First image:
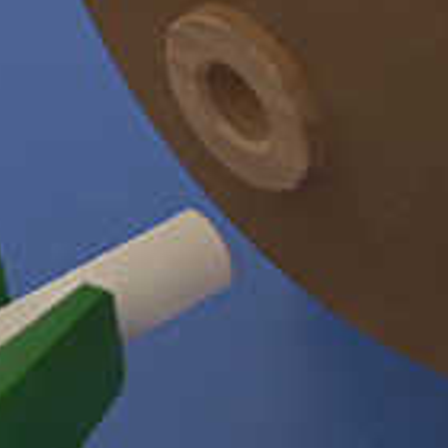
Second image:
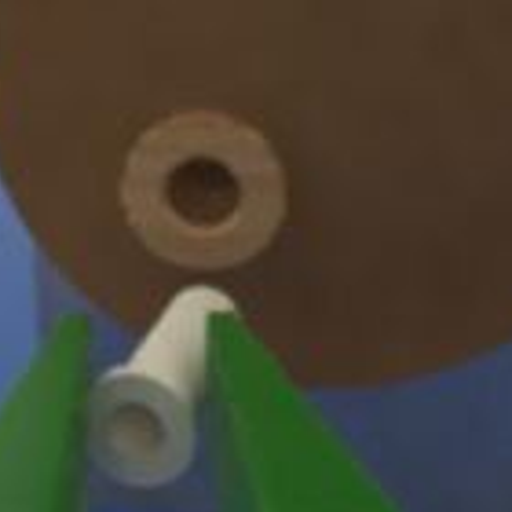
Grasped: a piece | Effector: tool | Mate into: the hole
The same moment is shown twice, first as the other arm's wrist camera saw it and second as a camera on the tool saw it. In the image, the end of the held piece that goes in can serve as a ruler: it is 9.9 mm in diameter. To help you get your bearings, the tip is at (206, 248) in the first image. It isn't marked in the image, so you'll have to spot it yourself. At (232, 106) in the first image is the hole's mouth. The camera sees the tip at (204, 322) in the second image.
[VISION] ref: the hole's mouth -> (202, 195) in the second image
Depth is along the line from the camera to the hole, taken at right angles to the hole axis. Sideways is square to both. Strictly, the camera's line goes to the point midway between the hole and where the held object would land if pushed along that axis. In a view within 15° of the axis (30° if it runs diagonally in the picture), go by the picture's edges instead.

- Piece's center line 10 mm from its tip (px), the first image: (134, 288)
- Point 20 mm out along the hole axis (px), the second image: (181, 253)
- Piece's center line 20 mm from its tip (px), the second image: (164, 385)
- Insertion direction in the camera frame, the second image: [0.18, -0.28, 0.94]
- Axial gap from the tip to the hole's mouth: 8.2 mm
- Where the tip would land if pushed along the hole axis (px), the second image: (211, 295)
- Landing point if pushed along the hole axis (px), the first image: (257, 209)

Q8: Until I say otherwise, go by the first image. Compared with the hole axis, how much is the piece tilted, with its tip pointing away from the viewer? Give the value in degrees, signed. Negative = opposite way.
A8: -1.1

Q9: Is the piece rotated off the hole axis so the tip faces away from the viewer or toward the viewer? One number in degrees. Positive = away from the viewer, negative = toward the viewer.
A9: -1.1

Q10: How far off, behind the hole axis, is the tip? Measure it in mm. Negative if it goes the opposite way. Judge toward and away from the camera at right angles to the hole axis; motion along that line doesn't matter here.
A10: +10.2

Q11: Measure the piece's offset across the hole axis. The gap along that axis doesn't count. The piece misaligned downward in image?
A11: Yes

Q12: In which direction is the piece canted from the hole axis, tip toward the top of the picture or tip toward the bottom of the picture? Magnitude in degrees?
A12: 7.7 degrees down

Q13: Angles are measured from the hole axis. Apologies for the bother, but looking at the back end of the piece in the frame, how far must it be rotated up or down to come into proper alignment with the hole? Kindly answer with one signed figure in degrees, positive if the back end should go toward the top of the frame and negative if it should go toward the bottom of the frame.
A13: -7.7°
